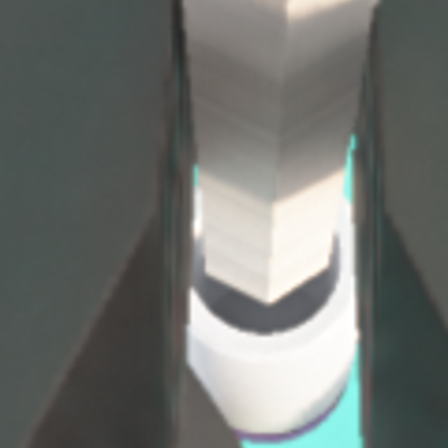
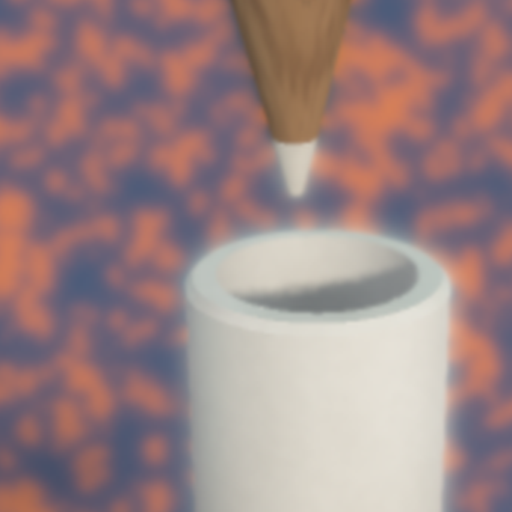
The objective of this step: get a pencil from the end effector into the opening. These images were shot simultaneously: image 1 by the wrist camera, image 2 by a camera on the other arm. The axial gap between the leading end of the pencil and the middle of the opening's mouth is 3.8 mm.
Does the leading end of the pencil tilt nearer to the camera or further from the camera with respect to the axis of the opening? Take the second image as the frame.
further
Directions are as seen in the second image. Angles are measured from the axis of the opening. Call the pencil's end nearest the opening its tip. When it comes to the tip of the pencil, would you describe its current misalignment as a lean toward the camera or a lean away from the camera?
Away
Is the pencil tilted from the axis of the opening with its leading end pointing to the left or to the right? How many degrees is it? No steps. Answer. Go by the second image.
right, 1°
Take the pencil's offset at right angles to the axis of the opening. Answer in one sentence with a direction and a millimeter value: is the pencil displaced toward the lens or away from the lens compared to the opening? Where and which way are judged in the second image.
It is displaced 1.2 mm toward the lens.
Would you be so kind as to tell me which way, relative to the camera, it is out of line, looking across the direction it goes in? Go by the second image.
Toward the camera
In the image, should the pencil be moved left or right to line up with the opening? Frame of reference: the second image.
Right
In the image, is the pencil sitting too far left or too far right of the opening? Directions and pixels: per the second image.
Left
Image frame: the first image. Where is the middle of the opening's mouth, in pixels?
(264, 258)
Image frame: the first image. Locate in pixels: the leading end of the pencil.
(262, 269)
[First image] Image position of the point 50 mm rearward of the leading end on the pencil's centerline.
(274, 22)
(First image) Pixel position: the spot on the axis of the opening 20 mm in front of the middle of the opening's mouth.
(262, 167)
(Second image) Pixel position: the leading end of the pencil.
(296, 195)
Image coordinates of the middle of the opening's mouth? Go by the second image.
(317, 272)
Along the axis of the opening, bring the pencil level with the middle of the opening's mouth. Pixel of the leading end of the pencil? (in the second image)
(296, 283)
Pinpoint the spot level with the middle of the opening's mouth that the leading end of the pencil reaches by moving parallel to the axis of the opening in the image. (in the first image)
(263, 284)
